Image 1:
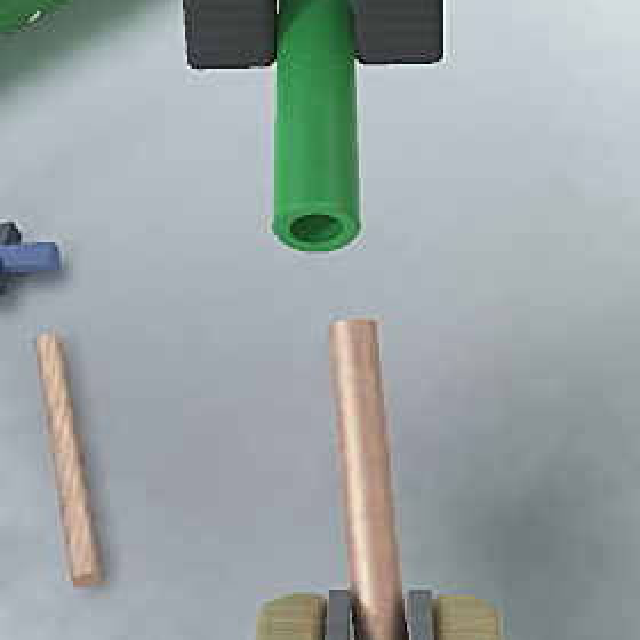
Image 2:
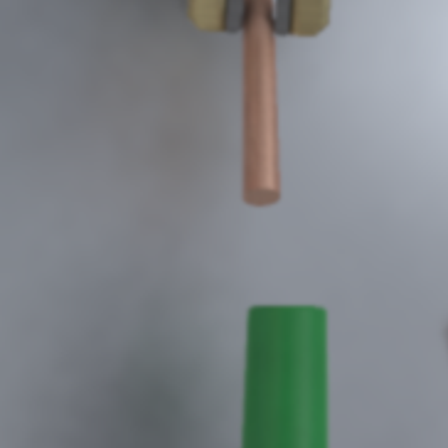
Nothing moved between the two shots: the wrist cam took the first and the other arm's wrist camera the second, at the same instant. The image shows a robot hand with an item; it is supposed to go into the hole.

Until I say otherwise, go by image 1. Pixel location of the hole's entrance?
[316, 230]
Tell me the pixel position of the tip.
[352, 325]
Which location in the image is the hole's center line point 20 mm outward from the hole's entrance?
[317, 394]
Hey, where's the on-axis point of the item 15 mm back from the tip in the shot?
[365, 473]
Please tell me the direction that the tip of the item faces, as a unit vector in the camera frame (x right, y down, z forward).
[-0.09, -0.92, 0.38]
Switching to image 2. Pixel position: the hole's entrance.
[287, 306]
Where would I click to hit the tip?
[261, 197]
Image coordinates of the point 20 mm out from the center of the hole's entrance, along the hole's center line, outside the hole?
[290, 139]
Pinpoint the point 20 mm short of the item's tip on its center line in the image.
[259, 69]
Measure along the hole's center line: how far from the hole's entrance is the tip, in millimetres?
12.4 mm
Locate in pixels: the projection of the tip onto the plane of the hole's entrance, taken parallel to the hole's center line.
[257, 306]
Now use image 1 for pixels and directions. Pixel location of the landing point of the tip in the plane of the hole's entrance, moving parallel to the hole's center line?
[349, 227]
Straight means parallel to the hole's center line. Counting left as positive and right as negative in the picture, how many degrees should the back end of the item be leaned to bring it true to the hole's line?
3.9°
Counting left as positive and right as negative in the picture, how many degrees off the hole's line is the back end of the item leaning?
-3.9°
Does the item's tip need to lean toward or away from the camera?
It needs to lean away from the camera.
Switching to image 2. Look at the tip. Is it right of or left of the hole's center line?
Left
